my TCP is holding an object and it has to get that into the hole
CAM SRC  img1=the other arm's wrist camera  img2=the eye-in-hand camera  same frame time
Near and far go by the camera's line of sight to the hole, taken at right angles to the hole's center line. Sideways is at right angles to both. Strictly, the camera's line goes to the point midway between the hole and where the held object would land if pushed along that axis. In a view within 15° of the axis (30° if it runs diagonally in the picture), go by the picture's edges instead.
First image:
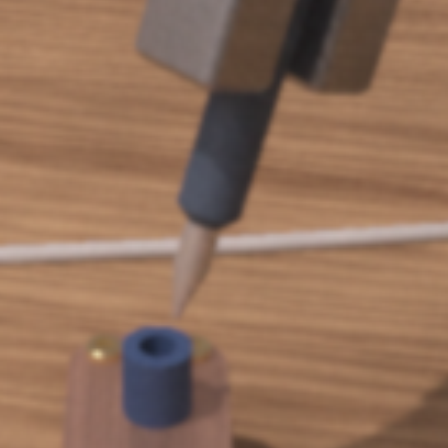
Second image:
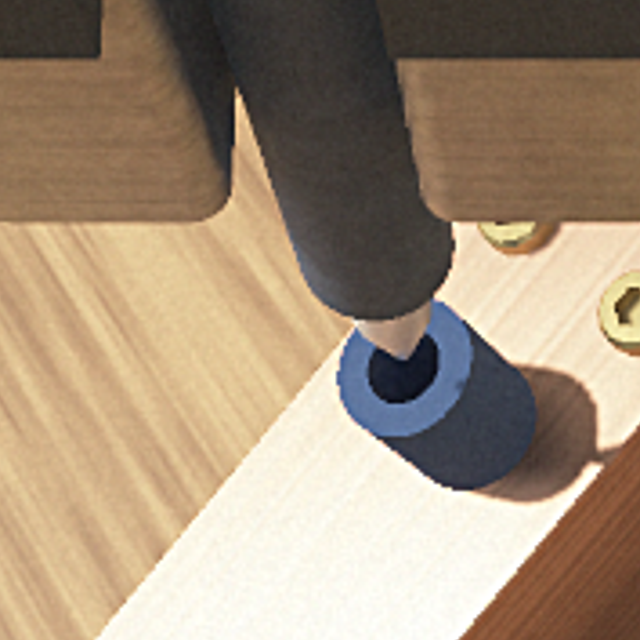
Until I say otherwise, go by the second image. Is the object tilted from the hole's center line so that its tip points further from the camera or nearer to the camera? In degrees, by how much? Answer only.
Further, 16 degrees
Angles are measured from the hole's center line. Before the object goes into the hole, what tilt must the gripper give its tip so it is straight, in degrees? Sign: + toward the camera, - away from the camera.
+16°
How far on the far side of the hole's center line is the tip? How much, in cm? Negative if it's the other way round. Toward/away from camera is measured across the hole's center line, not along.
-0.3
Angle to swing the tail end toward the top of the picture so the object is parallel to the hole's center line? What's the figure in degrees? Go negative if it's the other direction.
-13
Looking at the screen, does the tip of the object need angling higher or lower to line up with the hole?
Higher
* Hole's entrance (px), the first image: (157,345)
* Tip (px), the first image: (175,317)
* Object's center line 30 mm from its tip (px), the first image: (237,116)
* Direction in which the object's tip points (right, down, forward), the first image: [-0.28, 0.88, 0.37]
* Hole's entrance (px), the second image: (403,365)
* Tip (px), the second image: (404,355)
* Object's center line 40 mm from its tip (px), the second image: (321,38)
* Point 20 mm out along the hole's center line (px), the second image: (254,240)
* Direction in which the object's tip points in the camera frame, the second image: [0.00, 0.20, 0.98]
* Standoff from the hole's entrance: 0.4 cm
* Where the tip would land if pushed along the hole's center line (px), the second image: (433,380)
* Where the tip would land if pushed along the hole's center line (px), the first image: (175,343)
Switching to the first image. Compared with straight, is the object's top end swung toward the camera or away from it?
The top end is swung away from the camera.
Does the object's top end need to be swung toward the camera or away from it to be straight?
The top end needs to be swung toward the camera.
